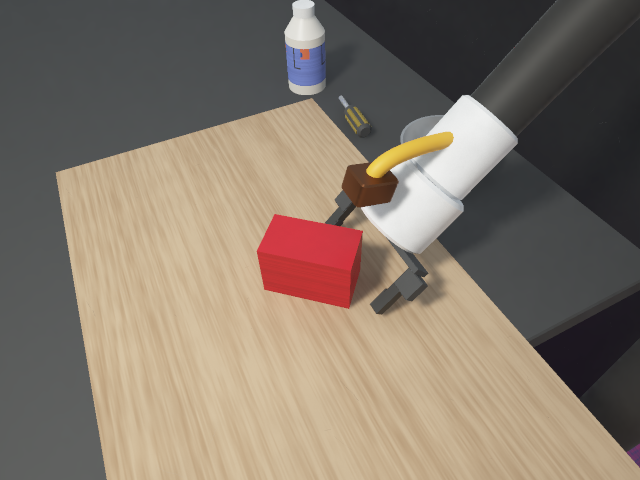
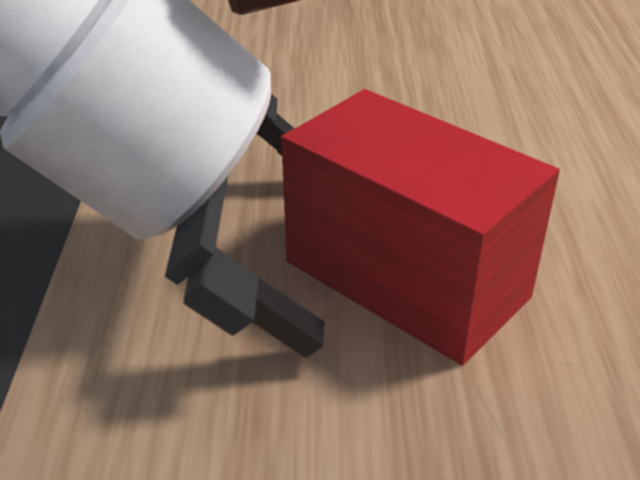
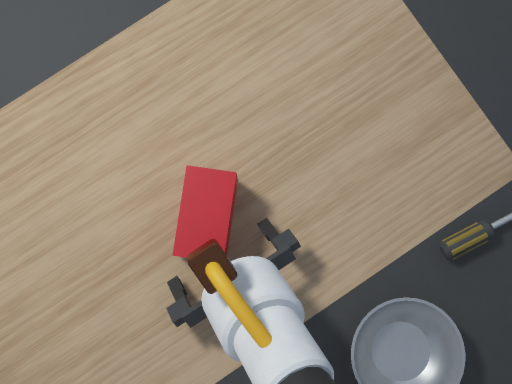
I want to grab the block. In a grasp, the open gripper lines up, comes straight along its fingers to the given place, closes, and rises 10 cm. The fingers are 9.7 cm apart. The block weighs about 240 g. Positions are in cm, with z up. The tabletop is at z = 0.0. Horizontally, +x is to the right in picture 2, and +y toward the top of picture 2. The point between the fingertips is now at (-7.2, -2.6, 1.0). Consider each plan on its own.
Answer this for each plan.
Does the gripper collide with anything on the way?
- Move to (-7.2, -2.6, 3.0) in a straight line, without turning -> No
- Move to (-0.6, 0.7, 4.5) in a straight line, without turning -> Yes
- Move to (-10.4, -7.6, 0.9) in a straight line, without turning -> No
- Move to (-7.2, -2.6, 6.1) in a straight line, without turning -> No
